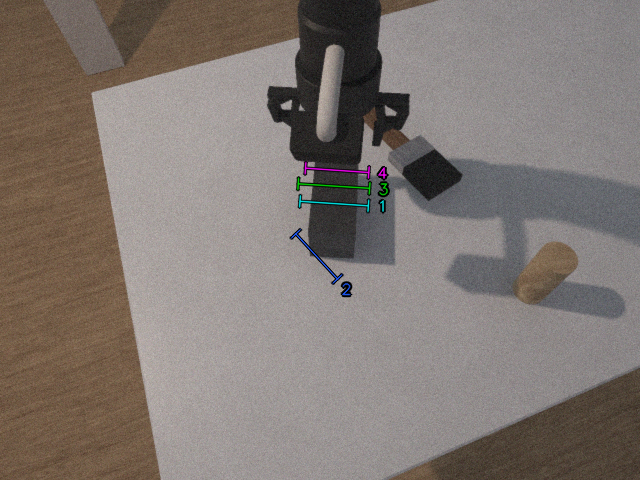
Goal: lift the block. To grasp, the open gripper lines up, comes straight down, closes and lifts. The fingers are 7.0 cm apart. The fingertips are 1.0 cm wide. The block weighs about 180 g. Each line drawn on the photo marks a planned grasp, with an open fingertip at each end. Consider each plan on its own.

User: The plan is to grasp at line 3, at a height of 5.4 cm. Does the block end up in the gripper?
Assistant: No

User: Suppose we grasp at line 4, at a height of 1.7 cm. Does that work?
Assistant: No
